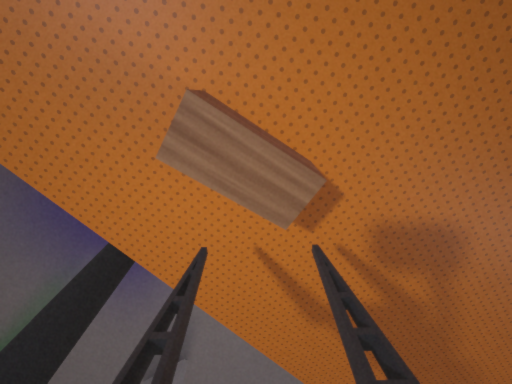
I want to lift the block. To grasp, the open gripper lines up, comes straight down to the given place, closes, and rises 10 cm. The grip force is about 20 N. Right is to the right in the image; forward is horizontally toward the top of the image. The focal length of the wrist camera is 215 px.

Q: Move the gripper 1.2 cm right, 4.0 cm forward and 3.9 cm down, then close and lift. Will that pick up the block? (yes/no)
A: no

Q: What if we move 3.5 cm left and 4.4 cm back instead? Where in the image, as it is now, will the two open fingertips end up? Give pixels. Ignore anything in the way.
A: (167, 297) and (259, 295)

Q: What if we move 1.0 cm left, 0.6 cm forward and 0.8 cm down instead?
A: (194, 235) and (295, 233)
